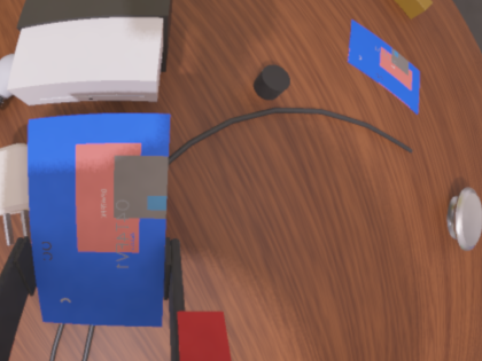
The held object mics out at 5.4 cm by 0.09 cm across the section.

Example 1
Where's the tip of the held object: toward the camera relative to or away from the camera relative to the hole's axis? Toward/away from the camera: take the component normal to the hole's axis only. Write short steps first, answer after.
Tip at [96, 114], hole at [89, 95]
Gap along the axis ≈ 20.7 mm
Pushed straight in, it lands at [102, 66]
Its miss has a component of 30.6 px toward the camera
Scale that way ≈ 0.89 px/mm
Offset = 30.6 / 0.89 = 34.4 mm
Final answer: Toward
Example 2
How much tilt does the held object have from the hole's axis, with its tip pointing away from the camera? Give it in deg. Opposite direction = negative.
-7
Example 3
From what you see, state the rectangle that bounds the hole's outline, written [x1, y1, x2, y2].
[40, 95, 142, 99]
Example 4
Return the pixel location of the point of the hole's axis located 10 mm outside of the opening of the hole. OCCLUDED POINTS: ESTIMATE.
[86, 114]
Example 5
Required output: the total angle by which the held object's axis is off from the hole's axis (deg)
8 deg
